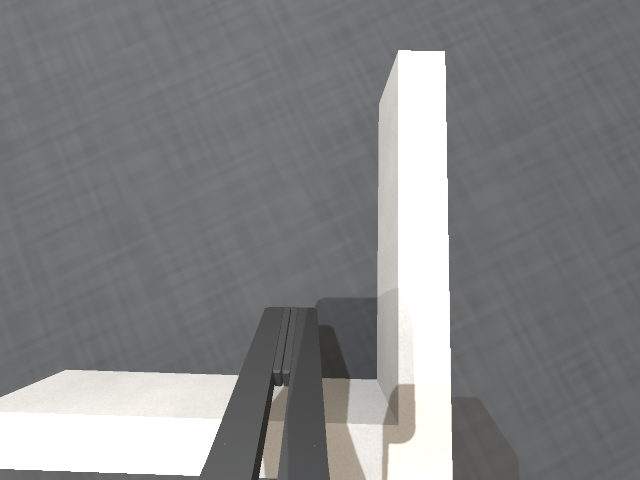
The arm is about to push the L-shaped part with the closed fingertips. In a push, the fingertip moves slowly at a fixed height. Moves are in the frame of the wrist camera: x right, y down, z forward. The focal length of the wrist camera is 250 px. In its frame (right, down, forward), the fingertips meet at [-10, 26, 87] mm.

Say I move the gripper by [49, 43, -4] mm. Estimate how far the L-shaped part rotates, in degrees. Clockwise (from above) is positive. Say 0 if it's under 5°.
0

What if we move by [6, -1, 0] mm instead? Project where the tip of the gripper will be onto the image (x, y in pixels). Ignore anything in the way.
[307, 310]

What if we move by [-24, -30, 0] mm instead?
[224, 227]

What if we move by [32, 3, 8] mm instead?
[378, 315]

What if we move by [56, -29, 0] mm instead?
[452, 229]
